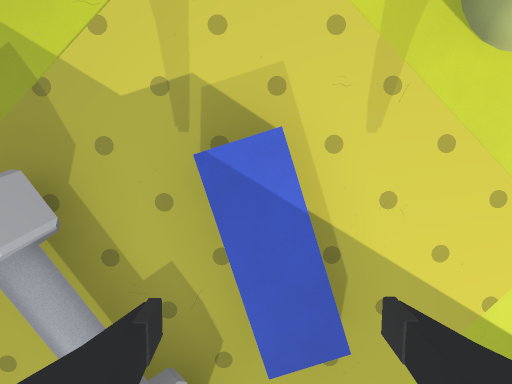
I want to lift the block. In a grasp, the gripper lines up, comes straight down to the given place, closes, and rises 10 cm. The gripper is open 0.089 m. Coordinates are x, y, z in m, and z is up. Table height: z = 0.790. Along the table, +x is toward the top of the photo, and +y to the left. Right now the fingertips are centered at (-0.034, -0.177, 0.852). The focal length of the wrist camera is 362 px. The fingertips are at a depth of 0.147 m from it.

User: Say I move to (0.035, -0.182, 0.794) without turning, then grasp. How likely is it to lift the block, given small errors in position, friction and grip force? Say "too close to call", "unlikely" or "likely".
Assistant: likely
